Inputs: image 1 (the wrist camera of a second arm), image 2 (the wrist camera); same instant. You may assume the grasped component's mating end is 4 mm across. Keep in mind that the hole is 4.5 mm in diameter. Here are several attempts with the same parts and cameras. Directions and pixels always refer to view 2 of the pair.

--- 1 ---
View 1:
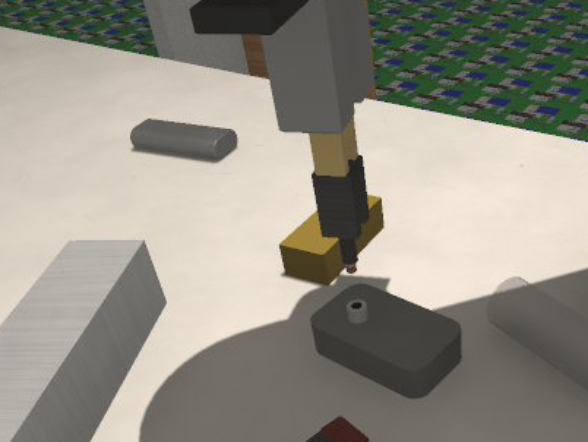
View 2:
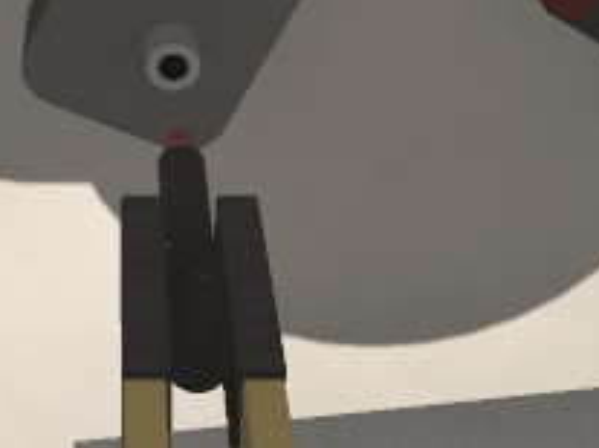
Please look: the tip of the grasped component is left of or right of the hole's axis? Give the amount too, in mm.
0.0 mm

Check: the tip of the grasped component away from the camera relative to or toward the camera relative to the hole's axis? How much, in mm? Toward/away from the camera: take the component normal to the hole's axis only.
0.0 mm

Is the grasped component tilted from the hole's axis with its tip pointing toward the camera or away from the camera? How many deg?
0°

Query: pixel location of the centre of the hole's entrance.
x=173, y=67

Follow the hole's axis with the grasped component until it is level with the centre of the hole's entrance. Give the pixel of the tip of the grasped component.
x=173, y=67

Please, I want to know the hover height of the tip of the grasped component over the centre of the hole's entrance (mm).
16.9 mm

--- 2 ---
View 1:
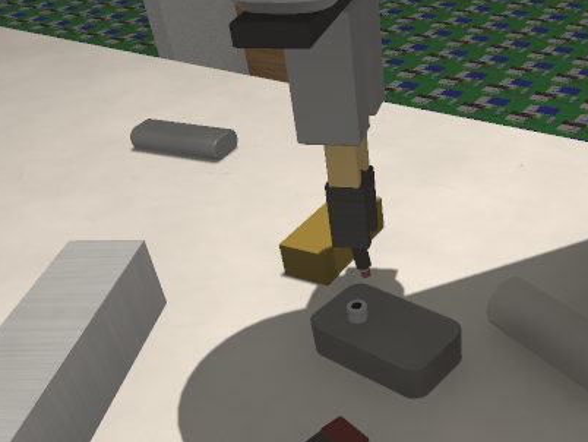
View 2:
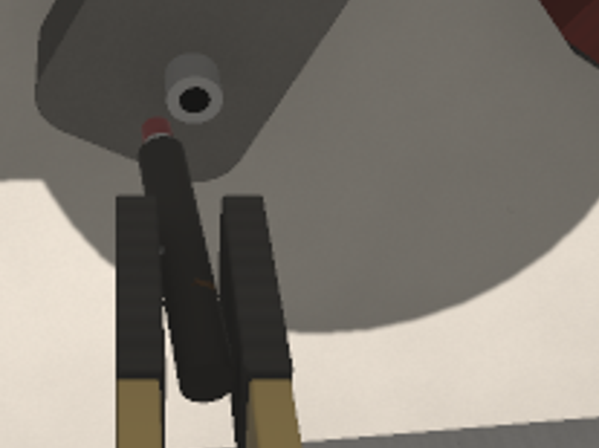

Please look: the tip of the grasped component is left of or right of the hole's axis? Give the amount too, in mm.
Left, 5.7 mm

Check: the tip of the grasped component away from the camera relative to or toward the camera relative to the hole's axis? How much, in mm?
Toward, 4.4 mm

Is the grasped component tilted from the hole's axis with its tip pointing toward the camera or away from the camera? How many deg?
Toward, 6°

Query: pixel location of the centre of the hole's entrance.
x=194, y=100

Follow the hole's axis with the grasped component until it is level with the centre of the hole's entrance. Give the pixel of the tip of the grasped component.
x=151, y=78

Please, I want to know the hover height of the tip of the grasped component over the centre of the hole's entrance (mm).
10.9 mm

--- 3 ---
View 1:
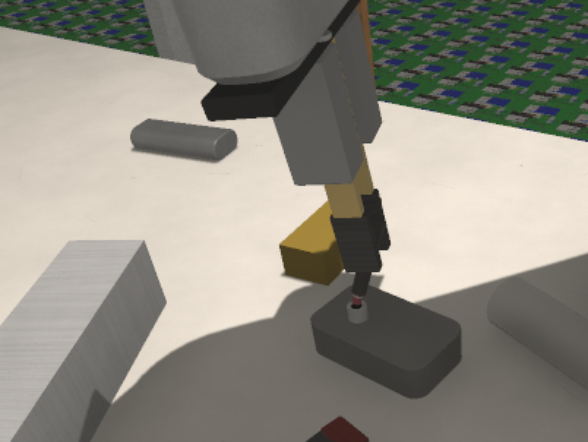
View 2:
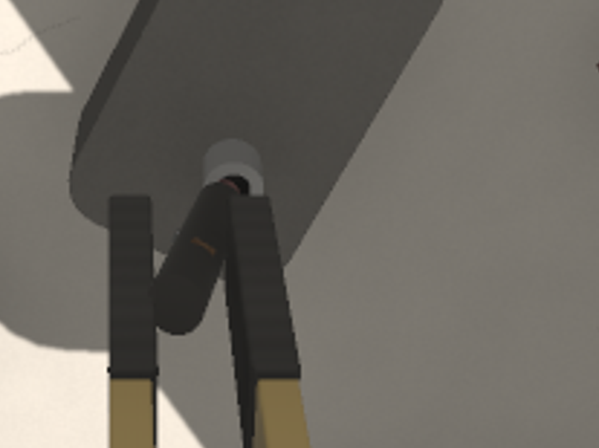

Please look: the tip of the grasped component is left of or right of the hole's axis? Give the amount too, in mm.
Left, 1.3 mm

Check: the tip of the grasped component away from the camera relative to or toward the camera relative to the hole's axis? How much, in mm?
Away, 0.3 mm

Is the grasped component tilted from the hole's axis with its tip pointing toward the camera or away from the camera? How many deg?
Away, 17°

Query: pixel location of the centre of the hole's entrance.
x=233, y=189

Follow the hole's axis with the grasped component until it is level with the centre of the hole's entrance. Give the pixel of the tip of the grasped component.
x=224, y=191

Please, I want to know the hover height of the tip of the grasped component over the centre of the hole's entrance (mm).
0.8 mm

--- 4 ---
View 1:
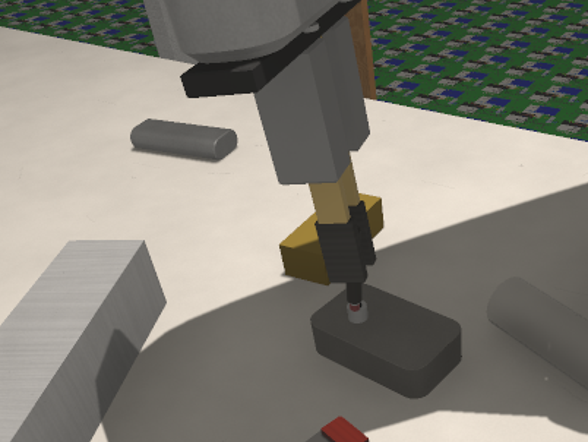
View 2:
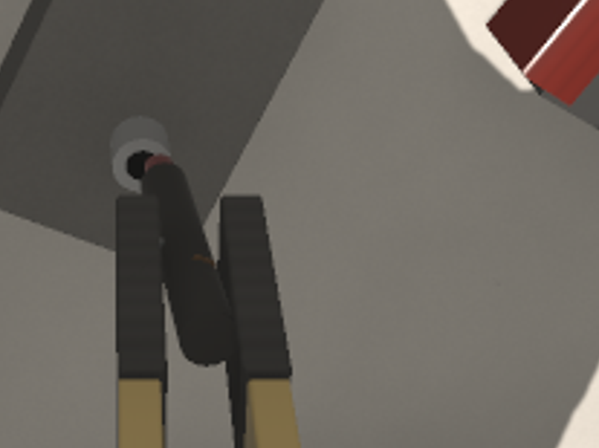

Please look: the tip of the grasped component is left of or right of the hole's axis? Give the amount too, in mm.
Right, 2.2 mm

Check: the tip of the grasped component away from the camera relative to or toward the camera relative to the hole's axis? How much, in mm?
Away, 0.4 mm

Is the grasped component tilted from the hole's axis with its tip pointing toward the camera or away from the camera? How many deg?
Away, 6°

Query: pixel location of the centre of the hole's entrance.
x=142, y=165

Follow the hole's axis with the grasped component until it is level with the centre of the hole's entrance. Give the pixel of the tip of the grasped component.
x=158, y=165

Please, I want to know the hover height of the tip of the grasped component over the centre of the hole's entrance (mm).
0.4 mm
